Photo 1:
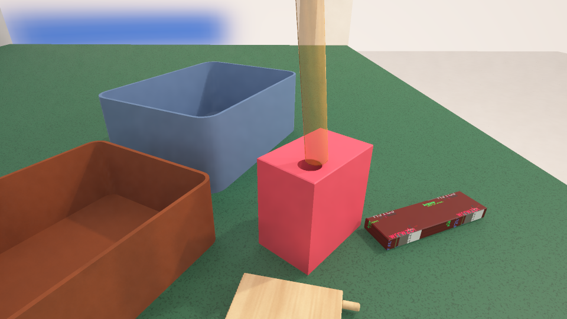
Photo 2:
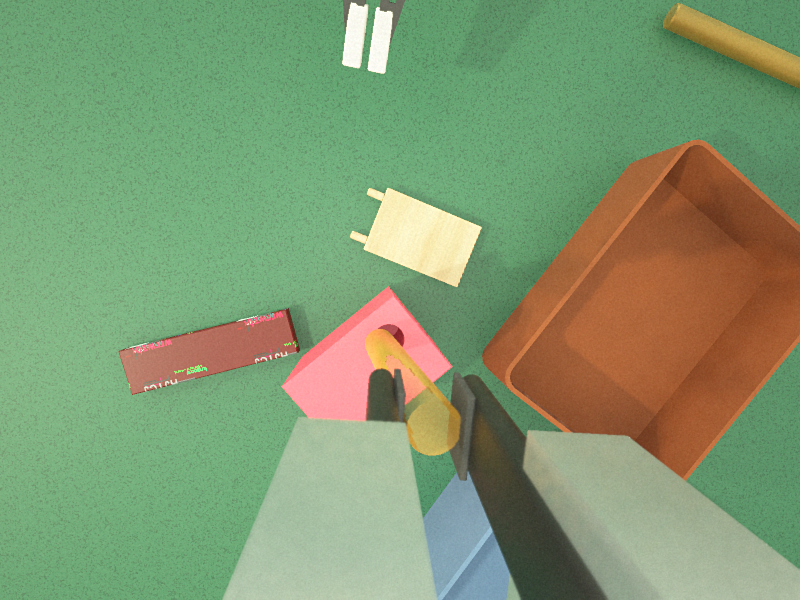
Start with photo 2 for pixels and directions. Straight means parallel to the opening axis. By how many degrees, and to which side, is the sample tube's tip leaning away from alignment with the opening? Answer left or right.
5.9 degrees, left
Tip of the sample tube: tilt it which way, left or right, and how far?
5.9° to the right
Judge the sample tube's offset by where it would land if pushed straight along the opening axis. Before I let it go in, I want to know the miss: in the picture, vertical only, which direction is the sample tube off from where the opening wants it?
Down
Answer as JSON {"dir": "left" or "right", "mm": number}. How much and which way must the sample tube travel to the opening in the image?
{"dir": "right", "mm": 4.4}
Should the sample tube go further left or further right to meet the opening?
right
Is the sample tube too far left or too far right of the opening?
left
